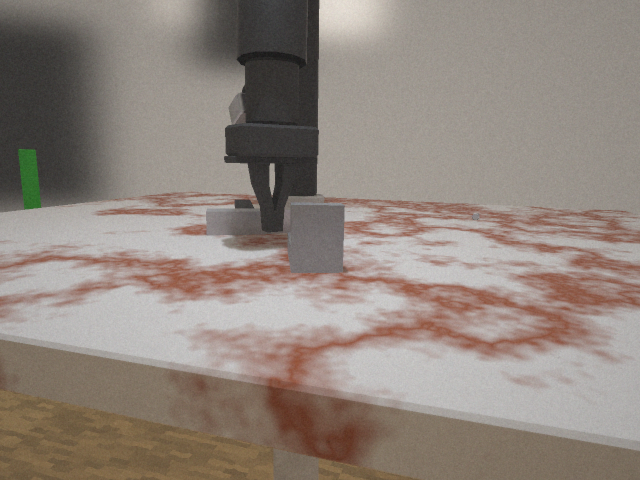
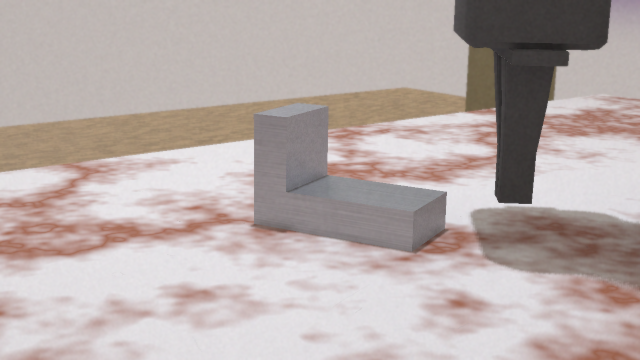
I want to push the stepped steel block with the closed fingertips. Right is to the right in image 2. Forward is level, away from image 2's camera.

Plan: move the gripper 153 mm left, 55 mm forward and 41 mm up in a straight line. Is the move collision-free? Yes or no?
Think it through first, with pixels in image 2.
Path of the gripper's tip: (512, 198) to (189, 86)
Height above the table: 15 mm to 56 mm
After 84 mm, a finger hits the stepped steel block at (327, 138).
Answer: No
